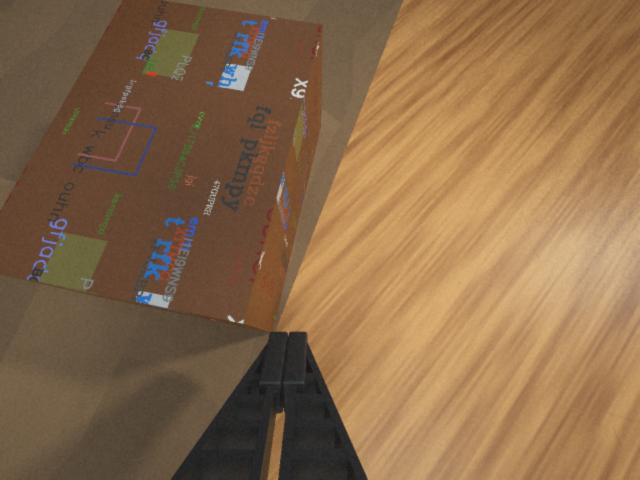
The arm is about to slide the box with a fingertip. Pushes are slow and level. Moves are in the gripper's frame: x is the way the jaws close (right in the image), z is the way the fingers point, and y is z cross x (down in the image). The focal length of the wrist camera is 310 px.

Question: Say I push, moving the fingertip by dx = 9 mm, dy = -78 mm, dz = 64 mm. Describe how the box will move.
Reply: It slides along with almost no turn.

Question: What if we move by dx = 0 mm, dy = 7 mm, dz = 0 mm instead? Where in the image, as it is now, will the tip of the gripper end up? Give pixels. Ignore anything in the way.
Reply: [289, 360]

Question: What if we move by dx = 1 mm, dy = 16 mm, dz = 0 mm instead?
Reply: [292, 379]

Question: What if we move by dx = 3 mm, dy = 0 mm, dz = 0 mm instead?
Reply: [297, 345]
